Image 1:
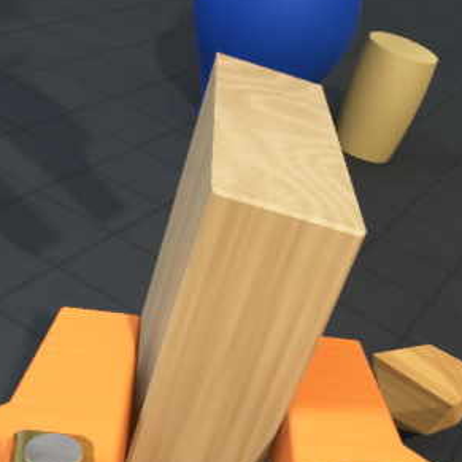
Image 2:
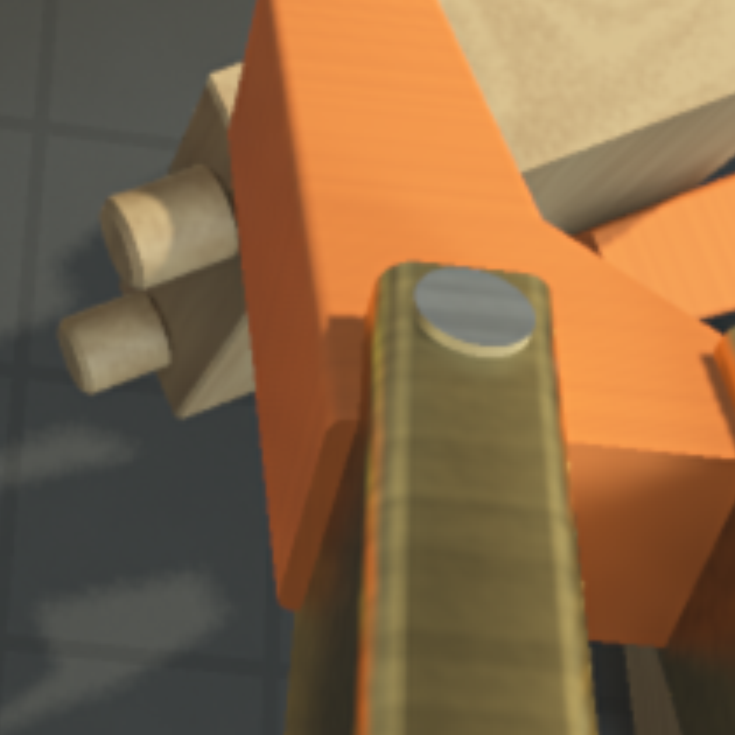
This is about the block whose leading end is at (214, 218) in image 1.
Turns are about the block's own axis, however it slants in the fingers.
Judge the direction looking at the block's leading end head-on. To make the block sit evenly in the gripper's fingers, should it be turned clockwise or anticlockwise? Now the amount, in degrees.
10° clockwise
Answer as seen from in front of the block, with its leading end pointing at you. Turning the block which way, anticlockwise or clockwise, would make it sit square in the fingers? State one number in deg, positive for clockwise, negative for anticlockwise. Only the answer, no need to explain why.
+10
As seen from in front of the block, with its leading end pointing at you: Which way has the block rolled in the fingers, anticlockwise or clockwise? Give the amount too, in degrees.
10° anticlockwise
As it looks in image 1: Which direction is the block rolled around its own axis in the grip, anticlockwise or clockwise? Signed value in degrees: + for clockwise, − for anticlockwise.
+10
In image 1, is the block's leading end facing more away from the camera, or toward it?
away
